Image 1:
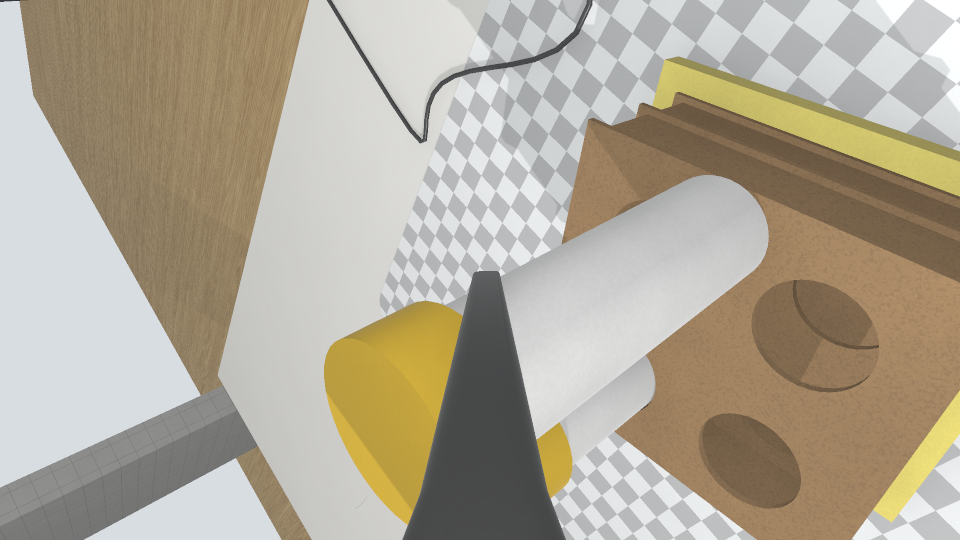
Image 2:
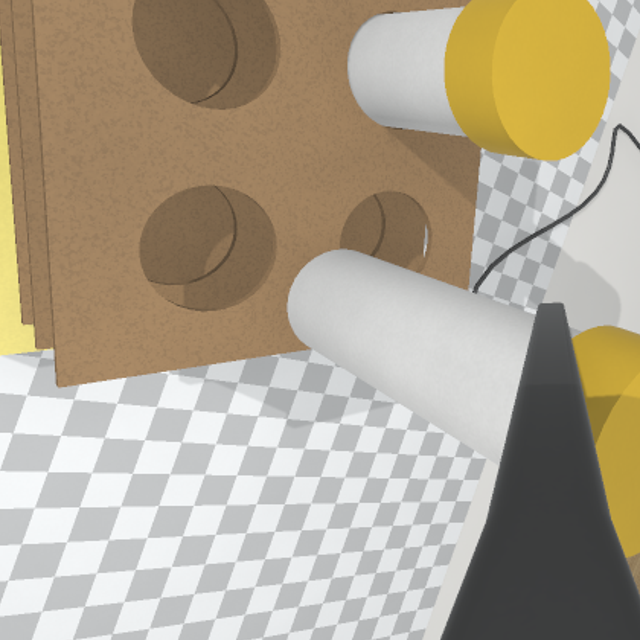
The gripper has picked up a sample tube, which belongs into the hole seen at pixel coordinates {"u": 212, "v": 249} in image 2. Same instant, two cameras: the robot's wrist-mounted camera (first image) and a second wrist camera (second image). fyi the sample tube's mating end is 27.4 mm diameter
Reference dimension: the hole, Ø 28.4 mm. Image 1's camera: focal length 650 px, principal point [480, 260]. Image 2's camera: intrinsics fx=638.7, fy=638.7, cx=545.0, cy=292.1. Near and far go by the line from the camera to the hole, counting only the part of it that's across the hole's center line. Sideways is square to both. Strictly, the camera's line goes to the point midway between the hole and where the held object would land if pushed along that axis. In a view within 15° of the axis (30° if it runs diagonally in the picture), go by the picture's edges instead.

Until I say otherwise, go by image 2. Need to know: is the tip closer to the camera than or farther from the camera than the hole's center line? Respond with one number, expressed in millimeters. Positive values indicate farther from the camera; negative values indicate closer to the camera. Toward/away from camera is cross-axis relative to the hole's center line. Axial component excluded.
33.2

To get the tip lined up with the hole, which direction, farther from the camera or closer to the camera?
Closer

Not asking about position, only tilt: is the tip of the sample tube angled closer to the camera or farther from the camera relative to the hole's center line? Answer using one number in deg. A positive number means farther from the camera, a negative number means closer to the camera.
1

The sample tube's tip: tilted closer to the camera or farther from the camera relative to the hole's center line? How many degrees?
Farther, 1°

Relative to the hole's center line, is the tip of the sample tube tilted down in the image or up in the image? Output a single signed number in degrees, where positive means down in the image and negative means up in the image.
1

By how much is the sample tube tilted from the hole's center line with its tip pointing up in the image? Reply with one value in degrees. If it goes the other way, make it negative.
-1

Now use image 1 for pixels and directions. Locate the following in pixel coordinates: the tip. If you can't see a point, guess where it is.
[714, 228]

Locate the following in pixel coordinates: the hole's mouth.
[811, 336]

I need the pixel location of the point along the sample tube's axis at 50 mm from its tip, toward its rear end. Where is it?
[591, 306]

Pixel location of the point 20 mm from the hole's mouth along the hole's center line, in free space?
[774, 373]

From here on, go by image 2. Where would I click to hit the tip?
[337, 300]

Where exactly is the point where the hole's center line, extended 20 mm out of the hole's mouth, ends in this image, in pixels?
[248, 269]

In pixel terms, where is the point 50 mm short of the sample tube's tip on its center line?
[453, 356]

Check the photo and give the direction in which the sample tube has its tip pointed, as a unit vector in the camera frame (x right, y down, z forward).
[-0.70, -0.22, 0.68]

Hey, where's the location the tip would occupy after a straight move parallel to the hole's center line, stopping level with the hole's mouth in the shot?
[337, 300]

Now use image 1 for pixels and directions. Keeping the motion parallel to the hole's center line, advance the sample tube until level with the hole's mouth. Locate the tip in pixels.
[715, 227]
